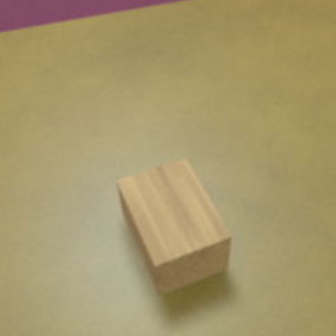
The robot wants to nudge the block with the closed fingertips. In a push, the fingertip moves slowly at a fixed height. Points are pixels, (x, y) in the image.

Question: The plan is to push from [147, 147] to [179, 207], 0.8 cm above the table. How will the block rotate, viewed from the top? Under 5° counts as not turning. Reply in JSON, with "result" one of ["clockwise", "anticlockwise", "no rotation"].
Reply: {"result": "clockwise"}
